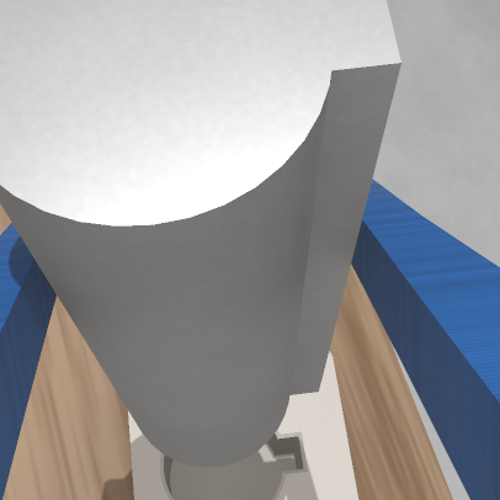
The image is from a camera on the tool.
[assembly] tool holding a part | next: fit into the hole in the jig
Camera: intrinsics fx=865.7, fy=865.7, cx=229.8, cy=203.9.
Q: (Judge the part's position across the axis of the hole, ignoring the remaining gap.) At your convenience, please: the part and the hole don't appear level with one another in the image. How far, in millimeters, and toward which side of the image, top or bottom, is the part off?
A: Toward the top, 2.2 mm
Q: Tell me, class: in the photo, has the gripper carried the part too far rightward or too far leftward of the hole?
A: It has carried it too far leftward.
